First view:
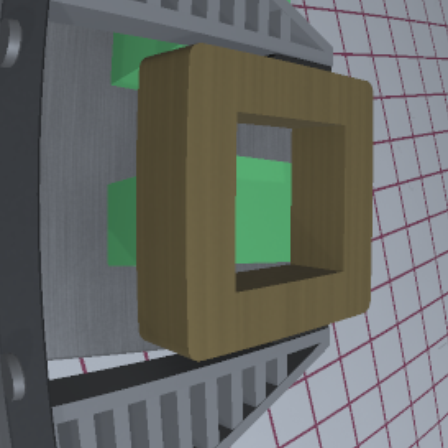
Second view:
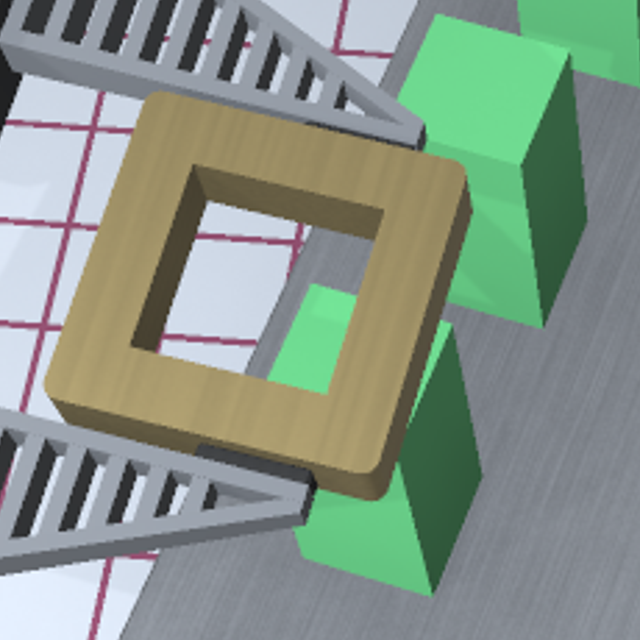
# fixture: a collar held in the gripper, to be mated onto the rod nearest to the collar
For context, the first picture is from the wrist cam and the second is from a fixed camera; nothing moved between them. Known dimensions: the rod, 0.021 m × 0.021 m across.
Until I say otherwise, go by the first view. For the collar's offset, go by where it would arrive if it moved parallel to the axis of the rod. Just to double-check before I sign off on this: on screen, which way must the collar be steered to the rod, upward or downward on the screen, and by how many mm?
Downward, 2.8 mm
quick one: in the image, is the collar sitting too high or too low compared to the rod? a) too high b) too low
a
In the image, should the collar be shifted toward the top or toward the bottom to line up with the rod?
Toward the bottom
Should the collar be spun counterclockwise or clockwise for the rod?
Clockwise
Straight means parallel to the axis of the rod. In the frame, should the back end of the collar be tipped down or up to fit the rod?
up
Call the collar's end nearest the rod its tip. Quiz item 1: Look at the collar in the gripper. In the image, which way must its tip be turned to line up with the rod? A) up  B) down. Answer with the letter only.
B
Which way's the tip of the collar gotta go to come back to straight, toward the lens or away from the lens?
Away
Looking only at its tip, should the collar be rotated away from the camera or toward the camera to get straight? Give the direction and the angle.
Away from the camera, 3°
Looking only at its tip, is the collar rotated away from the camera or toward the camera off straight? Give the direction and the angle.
Toward the camera, 3°
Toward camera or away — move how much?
10.9 mm away from the camera.
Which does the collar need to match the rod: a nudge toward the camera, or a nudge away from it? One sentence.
It needs a nudge away from the camera.
